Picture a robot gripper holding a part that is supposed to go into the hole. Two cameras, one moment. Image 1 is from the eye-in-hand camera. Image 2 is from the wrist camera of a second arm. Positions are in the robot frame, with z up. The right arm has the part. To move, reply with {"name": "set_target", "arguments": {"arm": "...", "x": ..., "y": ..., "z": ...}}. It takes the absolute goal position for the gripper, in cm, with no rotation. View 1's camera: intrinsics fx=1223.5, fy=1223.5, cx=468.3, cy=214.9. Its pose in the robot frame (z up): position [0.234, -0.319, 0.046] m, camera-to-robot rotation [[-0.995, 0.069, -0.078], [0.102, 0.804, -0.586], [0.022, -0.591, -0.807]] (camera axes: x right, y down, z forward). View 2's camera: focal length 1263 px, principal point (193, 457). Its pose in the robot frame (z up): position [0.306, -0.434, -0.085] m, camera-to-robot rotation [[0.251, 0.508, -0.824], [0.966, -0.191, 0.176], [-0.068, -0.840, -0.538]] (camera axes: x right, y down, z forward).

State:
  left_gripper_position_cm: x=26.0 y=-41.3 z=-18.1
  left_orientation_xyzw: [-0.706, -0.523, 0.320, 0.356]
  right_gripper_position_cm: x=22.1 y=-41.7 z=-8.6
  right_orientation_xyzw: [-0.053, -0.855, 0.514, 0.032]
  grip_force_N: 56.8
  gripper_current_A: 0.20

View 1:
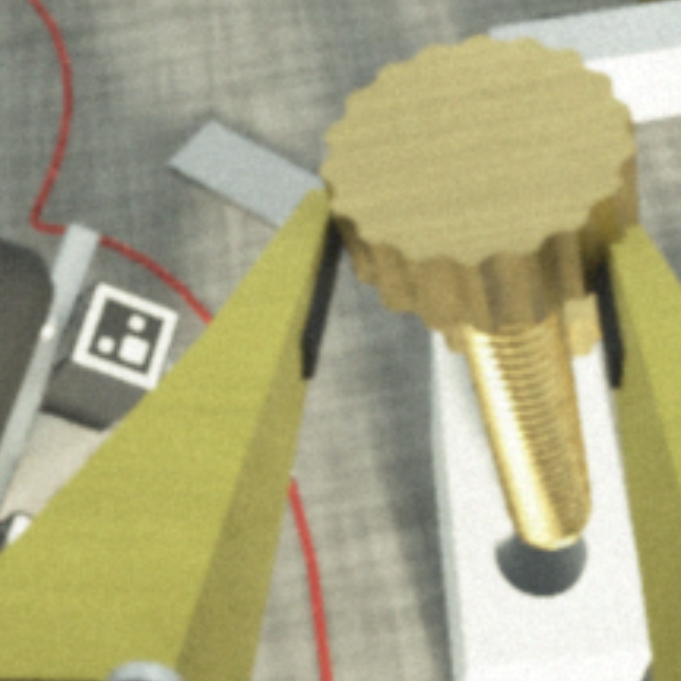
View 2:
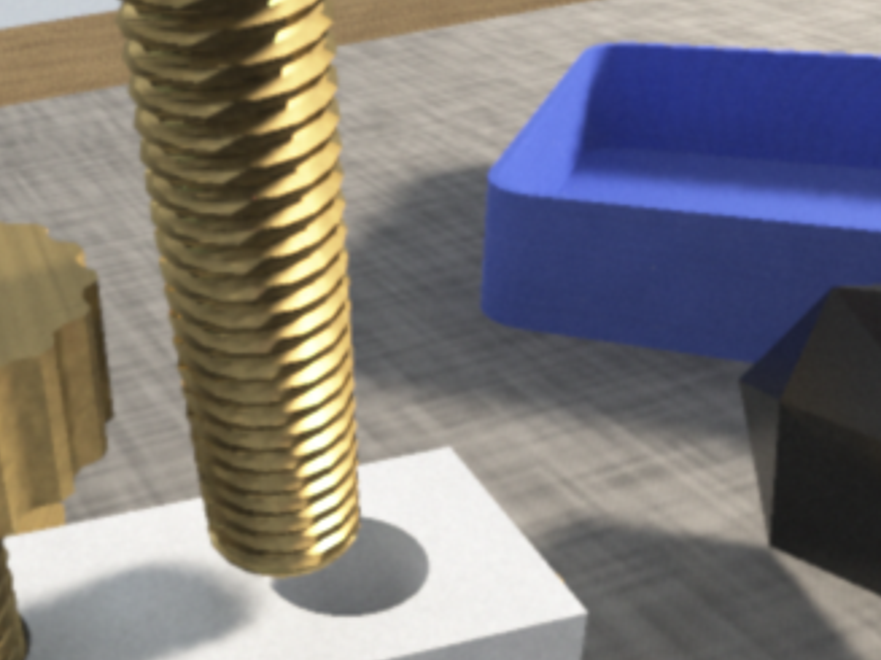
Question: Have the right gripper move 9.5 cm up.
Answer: {"name": "set_target", "arguments": {"arm": "right", "x": 22.1, "y": -41.7, "z": 0.9}}
